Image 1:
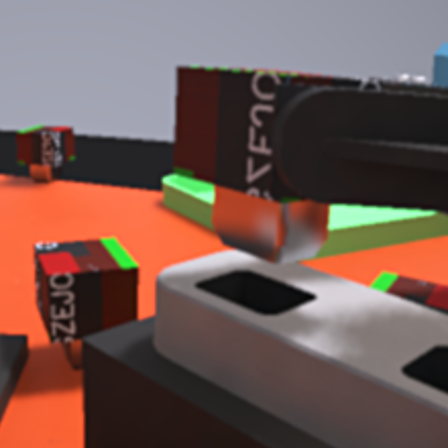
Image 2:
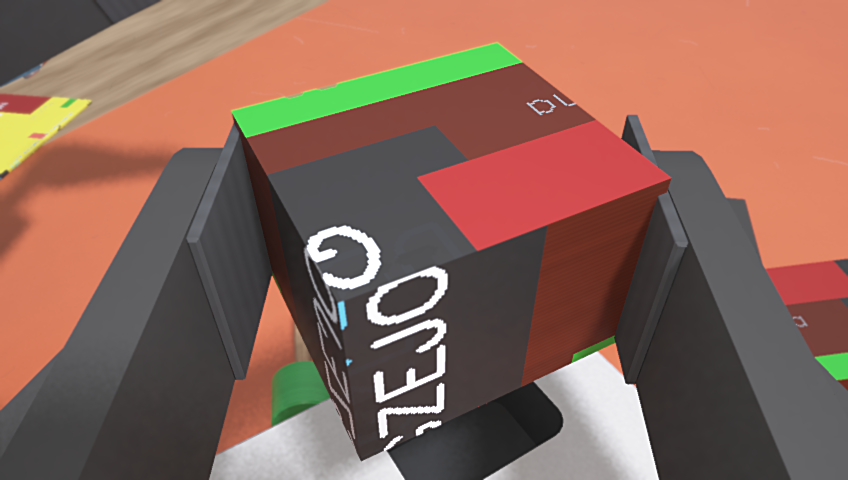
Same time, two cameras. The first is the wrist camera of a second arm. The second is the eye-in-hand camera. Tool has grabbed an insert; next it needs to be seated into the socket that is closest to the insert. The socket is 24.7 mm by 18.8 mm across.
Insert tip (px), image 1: (267, 249)
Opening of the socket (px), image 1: (255, 290)
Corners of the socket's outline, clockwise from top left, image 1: (188, 284), (243, 267), (323, 296), (269, 318)
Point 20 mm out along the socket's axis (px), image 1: (260, 204)
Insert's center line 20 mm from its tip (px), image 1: (274, 157)
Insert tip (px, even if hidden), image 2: (434, 375)
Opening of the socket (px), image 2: (465, 417)
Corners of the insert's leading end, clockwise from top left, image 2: (355, 365), (467, 319), (515, 385), (395, 441)
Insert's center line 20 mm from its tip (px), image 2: (435, 272)
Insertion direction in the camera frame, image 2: [0.04, 0.76, 0.65]
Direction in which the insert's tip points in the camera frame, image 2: [0.01, 0.73, 0.69]
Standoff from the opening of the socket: 11.0 mm
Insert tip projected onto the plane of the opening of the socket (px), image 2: (436, 422)
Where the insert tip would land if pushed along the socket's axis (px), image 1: (264, 297)

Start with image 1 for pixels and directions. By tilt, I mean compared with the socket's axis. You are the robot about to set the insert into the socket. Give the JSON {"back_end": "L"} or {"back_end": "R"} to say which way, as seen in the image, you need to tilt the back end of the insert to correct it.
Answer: {"back_end": "L"}

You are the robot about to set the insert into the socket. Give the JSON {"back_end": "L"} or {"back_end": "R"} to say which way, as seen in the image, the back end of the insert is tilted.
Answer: {"back_end": "R"}

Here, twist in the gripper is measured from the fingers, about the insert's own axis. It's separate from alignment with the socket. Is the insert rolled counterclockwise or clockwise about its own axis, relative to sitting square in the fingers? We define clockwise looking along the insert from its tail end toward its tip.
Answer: Counterclockwise

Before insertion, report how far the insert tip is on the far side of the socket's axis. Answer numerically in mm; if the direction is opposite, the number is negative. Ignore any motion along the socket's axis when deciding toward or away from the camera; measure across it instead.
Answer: -3.7

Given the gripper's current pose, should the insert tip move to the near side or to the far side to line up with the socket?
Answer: Far side

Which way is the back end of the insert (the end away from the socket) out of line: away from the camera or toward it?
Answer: Away from the camera

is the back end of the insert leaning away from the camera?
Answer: yes

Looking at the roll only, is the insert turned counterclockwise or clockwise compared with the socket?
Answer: Clockwise

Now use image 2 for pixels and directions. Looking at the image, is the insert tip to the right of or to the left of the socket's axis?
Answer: Left

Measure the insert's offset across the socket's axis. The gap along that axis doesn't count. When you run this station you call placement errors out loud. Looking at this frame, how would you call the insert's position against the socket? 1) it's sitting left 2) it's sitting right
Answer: 1
